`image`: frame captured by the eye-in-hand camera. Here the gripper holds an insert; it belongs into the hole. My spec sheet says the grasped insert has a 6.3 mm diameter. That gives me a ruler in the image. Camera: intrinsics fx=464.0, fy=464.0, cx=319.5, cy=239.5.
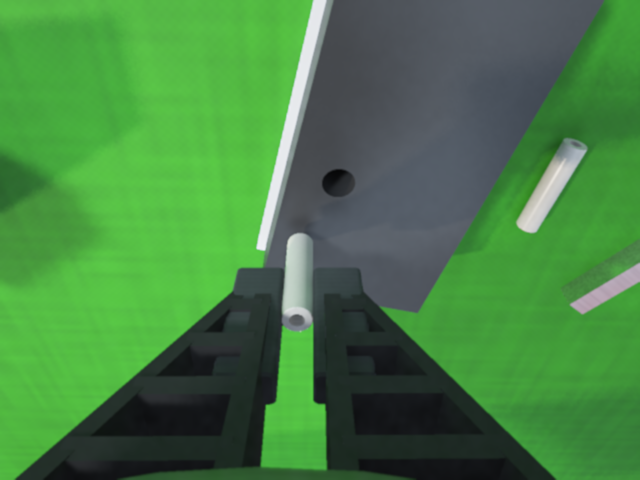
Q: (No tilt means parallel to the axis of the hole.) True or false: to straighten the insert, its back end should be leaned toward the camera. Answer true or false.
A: false
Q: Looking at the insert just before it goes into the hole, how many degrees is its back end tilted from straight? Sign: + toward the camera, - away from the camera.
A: +8.3°
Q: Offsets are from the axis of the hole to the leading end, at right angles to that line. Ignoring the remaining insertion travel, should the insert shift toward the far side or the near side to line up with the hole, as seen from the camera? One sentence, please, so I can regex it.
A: It should shift toward the near side.
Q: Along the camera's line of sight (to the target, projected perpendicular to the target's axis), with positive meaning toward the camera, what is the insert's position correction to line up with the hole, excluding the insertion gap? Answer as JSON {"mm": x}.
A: {"mm": 15.2}
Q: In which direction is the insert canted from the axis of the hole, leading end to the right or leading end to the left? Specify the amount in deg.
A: left, 0.4°
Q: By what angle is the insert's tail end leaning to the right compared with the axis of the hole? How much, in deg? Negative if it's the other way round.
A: 0.4
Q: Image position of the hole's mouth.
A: (338,183)
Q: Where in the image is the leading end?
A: (300,244)
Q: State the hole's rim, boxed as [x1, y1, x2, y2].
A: [321, 169, 355, 197]
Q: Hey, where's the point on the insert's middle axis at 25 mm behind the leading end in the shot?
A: (297,310)
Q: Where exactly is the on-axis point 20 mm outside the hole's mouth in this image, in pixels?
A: (342,238)
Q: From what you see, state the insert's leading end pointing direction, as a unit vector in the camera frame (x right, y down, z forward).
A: [-0.01, -0.52, 0.85]
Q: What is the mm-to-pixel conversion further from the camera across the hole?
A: 3.6
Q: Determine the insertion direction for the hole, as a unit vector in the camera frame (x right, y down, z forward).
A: [-0.01, -0.64, 0.77]
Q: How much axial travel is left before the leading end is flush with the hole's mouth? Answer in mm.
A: 3.8 mm
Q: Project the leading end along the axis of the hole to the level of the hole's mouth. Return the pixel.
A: (300,234)
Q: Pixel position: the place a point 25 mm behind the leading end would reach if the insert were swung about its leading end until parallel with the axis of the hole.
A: (297,323)
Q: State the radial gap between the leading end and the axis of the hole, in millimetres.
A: 17.8 mm
